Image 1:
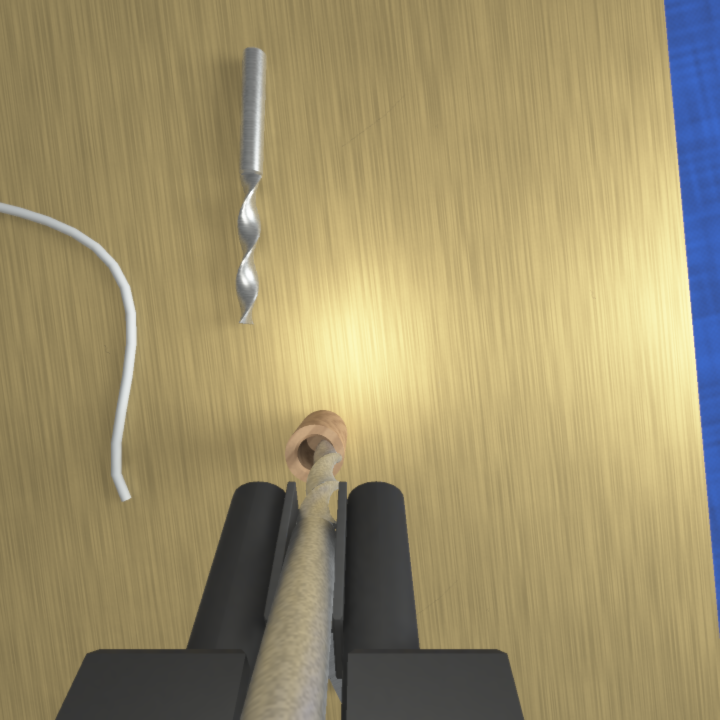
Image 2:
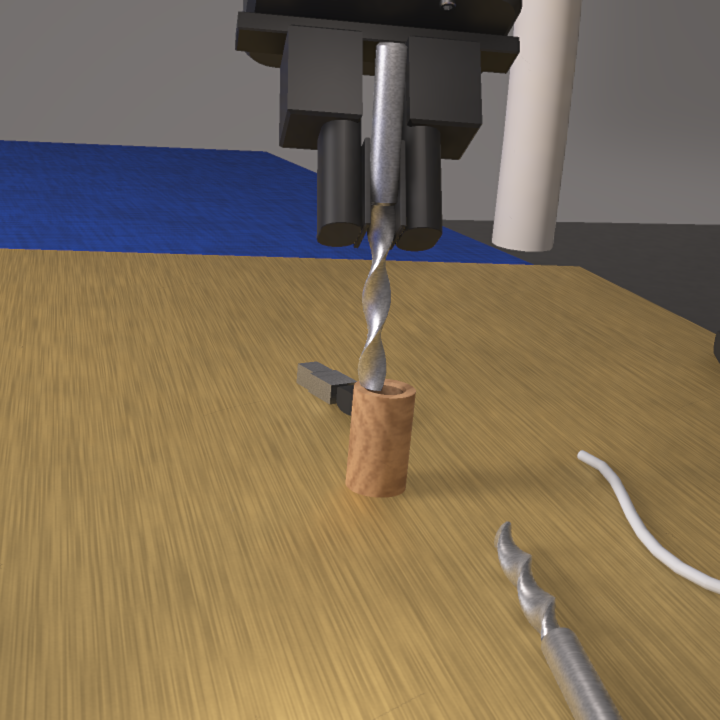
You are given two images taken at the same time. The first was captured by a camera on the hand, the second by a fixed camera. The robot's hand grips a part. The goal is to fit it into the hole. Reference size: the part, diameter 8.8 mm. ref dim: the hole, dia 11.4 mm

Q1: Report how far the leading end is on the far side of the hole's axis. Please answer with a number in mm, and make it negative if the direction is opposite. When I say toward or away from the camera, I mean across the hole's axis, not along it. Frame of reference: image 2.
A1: -2
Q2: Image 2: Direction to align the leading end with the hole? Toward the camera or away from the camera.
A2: away
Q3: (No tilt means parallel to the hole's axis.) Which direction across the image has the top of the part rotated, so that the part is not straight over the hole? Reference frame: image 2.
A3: Left
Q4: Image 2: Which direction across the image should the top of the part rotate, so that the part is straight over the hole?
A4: Right
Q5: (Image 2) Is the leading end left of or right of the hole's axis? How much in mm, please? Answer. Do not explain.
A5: 4 mm left
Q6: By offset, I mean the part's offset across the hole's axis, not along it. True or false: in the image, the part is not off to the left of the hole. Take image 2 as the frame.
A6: False
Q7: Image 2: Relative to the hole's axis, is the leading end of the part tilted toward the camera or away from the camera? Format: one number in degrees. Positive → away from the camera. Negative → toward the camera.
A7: -3
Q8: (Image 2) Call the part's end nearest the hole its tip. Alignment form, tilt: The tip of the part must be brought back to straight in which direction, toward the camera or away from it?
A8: The tip must be brought back 3° away from the camera.
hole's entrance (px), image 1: (314, 454)
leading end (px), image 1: (328, 451)
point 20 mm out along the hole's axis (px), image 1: (307, 472)
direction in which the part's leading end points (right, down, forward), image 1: [-0.02, -0.09, 1.00]
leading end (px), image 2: (370, 387)
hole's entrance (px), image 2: (385, 388)
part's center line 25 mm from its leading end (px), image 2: (375, 307)
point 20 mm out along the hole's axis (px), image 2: (391, 325)
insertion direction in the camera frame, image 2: [-0.09, 0.95, 0.29]
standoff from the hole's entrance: 0 mm
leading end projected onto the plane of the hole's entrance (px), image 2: (370, 388)
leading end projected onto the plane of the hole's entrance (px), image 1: (329, 450)
